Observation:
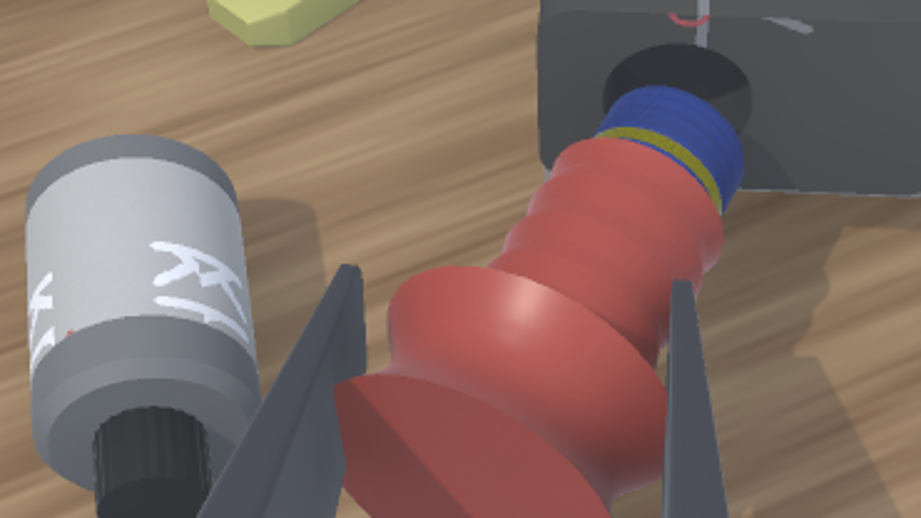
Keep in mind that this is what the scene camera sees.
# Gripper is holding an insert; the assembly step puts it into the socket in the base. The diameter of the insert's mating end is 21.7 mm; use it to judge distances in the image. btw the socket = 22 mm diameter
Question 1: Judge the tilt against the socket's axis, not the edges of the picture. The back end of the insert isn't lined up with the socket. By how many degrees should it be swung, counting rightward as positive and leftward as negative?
+21.7°
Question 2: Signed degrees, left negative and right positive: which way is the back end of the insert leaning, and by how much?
-21.7°
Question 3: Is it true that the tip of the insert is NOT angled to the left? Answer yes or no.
yes
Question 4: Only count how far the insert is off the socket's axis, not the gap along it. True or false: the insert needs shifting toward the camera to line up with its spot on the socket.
True
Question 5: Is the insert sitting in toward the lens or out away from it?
out
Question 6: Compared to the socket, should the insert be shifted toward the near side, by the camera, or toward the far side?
Toward the near side, 2.5 mm.
